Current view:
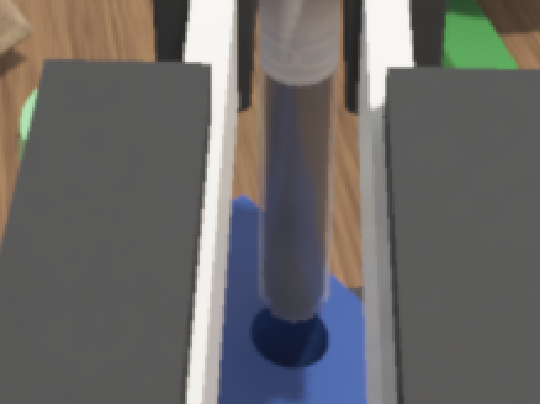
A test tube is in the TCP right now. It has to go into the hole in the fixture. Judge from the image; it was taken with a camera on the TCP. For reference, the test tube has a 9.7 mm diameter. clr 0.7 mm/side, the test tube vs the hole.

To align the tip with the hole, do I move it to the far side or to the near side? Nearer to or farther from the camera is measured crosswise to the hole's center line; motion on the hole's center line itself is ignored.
near side
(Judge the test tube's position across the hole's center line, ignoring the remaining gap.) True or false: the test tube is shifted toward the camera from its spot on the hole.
False
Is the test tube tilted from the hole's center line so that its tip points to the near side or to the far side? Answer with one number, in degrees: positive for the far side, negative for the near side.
8
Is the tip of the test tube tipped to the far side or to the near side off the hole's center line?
far side
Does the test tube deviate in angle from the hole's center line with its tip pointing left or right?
right
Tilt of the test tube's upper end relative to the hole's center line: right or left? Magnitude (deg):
7° left
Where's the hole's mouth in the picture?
(289, 334)
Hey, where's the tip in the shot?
(294, 293)
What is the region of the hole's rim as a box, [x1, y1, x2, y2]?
[250, 303, 329, 368]
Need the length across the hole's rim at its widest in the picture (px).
81
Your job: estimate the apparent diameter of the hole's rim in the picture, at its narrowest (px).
64
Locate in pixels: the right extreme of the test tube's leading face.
(325, 298)
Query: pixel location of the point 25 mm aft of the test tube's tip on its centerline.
(296, 166)
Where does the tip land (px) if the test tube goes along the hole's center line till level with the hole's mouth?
(290, 312)
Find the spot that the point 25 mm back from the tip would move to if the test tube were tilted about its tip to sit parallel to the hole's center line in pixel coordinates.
(323, 151)
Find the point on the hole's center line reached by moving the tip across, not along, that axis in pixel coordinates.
(293, 315)
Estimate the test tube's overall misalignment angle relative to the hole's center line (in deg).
10
